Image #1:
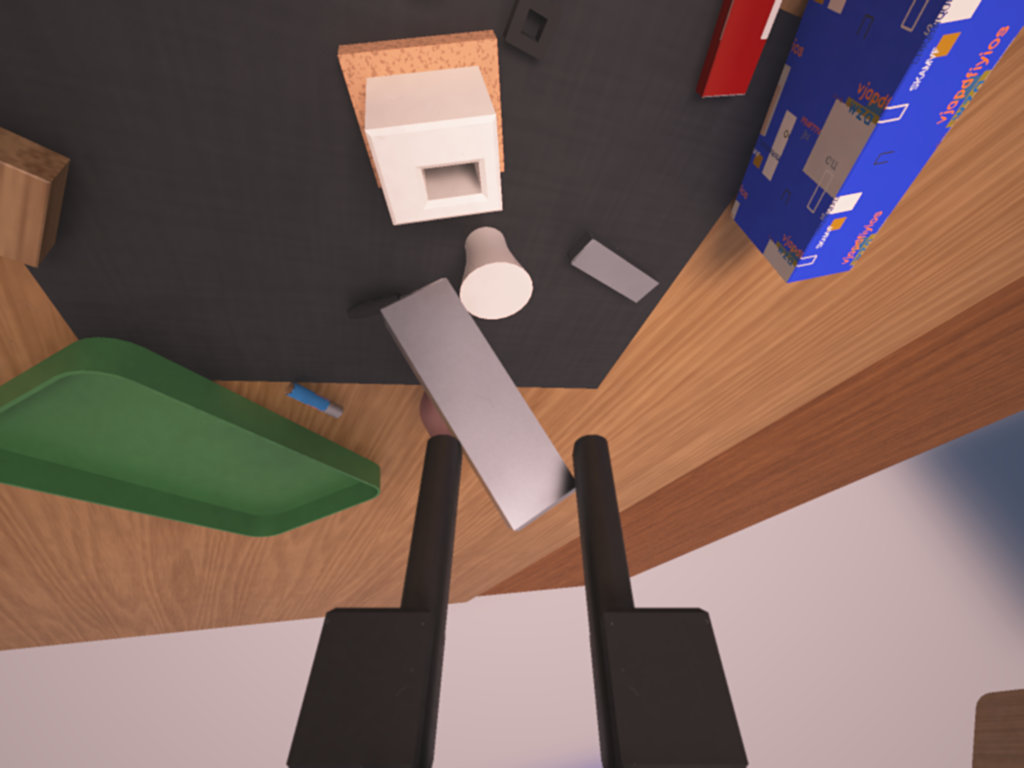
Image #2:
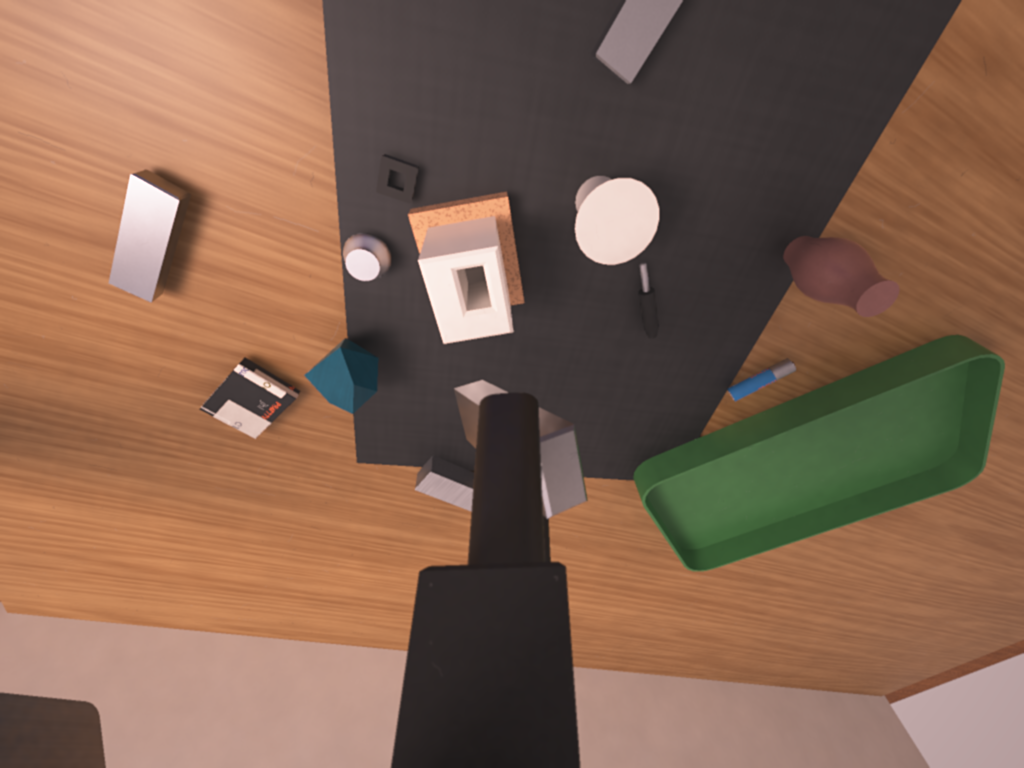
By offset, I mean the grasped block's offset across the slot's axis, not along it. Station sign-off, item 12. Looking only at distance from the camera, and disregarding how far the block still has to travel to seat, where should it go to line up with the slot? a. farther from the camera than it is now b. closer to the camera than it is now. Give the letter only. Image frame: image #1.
a
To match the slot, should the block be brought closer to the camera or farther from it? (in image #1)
Farther
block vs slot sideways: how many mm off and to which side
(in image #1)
16.9 mm, left
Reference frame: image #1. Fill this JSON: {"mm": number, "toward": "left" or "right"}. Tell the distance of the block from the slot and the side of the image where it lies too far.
{"mm": 16.9, "toward": "left"}
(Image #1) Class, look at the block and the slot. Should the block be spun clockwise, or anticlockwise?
anticlockwise
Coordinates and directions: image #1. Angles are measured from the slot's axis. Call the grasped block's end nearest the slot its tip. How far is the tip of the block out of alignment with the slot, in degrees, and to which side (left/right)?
23 degrees, left
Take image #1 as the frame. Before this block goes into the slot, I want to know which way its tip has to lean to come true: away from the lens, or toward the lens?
Away from the lens
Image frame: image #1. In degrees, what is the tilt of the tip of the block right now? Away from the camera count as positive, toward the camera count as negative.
-24°
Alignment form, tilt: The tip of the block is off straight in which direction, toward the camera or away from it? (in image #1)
The tip is off straight by 24° toward the camera.
